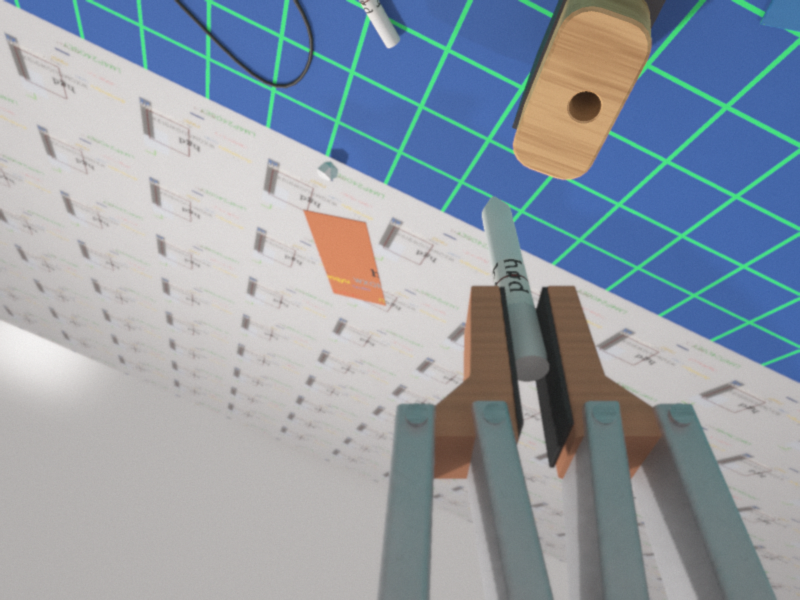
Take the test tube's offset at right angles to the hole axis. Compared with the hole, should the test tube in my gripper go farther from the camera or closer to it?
It should go closer to the camera.
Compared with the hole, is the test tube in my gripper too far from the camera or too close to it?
It's too far from the camera.
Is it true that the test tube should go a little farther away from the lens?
No
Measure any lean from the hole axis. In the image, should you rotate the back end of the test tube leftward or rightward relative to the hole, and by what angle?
Leftward, 16°
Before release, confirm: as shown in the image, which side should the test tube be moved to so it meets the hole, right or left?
Right
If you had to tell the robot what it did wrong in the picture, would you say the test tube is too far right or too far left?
I'd say it's too far left.
